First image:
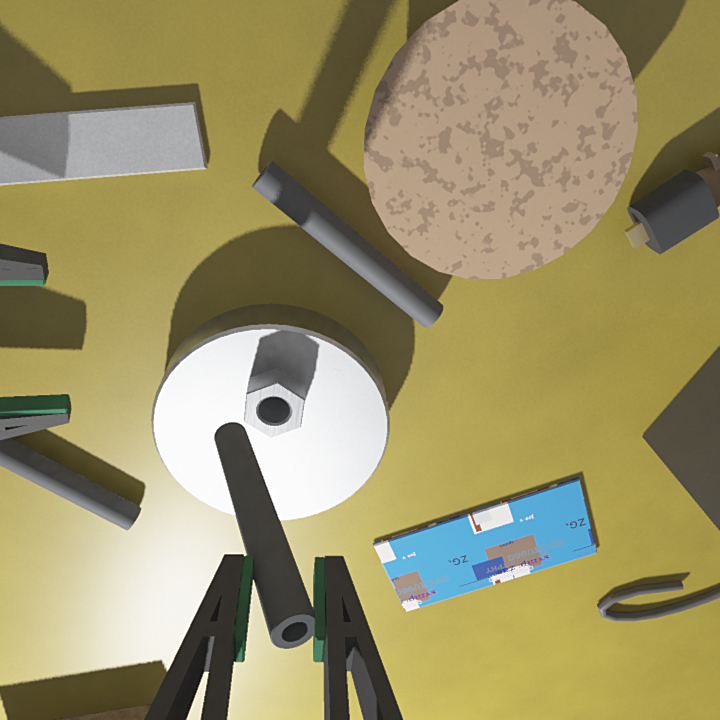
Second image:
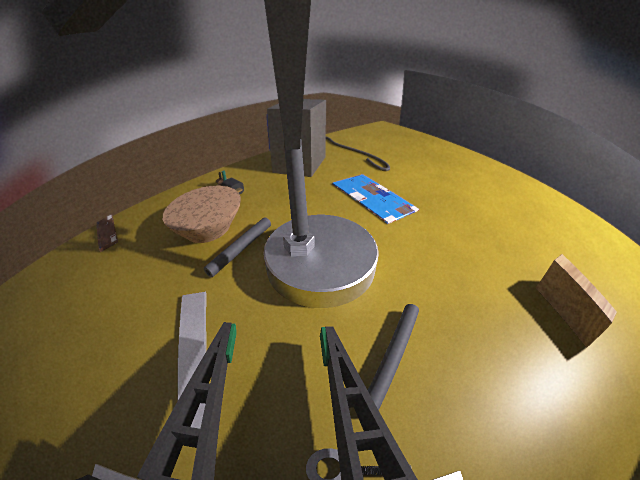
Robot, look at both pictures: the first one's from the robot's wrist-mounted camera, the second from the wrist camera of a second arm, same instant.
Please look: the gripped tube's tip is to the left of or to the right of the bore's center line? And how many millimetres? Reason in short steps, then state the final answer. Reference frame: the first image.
Tip at (230, 435), bore at (274, 411)
Gap along the axis ≈ 12.0 mm
Pushed straight in, it lands at (235, 412)
Its miss has a component of 38.4 px left
Scale that way ≈ 3.31 px/mm
Offset = 38.4 / 3.31 = 11.6 mm
So: 11.6 mm left
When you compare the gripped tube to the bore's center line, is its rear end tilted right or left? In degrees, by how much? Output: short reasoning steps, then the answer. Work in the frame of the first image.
Tip at (230, 435)
50 mm back along its center line: (271, 559)
If it were straight, that would be at (203, 571)
The difference has a component of 65.7 px right
At about 4.66 px/mm, that's 65.7 / 4.66 = 14.1 mm
Its rear end leans asin(14.1 / 50) = 16° that way, so its tip points left
So: 16° right
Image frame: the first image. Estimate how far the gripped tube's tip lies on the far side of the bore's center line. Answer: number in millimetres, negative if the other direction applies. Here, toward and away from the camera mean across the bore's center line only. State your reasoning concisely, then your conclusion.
The first image: tip at (230, 435), bore at (274, 411)
The second image: tip at (300, 232), bore at (298, 236)
Let g be the gap along the axis, d the offset away from the first image's camera, and s the offset to the right in the first image
s ≈ -11.6 mm
In the first image it looks 8.1 mm out along the axis: 0.55 g + 0.84 d + 0.05 s = 8.1
In the second image it looks 2.1 mm out along the axis: 0.78 g - 0.05 d + 0.62 s = 2.1
Solving: g = 12.1 mm, d = 2.4 mm
So: 2.4
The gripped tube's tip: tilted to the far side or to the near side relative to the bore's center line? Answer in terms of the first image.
far side
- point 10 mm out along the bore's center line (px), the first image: (272, 429)
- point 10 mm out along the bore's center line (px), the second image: (297, 224)
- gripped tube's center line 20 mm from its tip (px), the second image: (297, 200)
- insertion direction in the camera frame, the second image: [0.02, 0.77, 0.64]
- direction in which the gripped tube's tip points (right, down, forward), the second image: [0.07, 0.91, 0.40]
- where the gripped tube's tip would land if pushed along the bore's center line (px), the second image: (301, 248)
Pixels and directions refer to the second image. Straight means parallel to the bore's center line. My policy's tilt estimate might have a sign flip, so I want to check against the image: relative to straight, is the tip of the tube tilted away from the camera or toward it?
The tip is tilted toward the camera.
